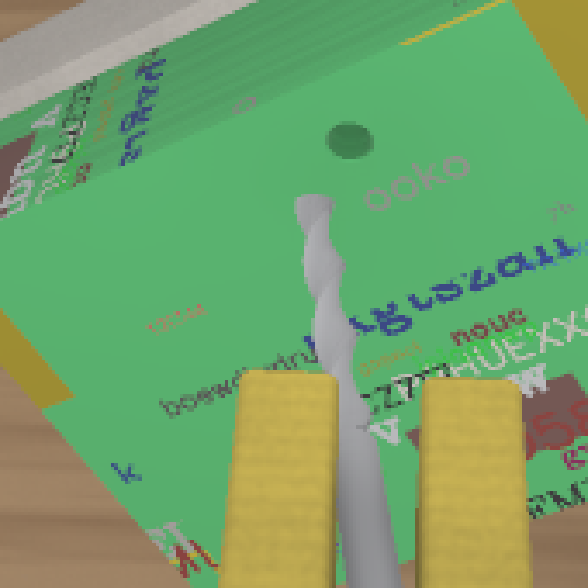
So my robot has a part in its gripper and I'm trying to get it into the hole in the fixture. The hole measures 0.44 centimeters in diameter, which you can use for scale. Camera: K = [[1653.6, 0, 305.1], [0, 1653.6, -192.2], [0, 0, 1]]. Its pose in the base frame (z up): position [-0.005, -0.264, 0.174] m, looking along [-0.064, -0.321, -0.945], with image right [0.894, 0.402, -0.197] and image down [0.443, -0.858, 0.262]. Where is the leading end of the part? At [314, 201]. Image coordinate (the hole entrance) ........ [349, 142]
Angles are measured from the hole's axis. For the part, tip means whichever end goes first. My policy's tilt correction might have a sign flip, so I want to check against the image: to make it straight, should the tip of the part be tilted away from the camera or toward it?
The tip should be tilted toward the camera.
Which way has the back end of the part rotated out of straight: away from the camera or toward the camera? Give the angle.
Toward the camera, 6.4°
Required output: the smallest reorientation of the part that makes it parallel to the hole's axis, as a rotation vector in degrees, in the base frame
[9, -7, -3]
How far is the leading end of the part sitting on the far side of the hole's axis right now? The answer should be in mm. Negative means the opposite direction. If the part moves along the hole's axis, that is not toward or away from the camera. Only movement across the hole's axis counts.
4.7
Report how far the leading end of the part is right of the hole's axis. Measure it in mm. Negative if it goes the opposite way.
-2.7
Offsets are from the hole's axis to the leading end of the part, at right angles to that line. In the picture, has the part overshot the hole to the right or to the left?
It has overshot to the left.
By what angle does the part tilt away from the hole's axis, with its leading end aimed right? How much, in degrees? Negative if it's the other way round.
-9.3
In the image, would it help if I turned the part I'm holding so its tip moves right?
Yes
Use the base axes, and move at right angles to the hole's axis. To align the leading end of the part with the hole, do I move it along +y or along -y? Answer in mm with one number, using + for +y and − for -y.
5.3
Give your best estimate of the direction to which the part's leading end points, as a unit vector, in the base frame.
[-0.30, -0.03, -0.96]
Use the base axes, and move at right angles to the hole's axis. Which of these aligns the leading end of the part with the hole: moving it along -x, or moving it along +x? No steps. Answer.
+x
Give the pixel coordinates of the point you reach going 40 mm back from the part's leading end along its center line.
[364, 521]
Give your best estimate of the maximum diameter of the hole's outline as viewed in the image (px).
46 px
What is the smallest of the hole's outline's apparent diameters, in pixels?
37 px
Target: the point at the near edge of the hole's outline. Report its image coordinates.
[351, 123]
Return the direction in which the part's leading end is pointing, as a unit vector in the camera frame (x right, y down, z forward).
[-0.09, -0.36, 0.93]
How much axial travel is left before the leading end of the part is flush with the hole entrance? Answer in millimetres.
3.5 mm
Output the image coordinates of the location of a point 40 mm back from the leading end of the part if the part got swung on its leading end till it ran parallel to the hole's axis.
[270, 560]
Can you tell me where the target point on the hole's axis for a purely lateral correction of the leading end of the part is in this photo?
[347, 165]
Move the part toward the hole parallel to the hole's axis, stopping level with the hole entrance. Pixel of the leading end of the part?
[317, 177]
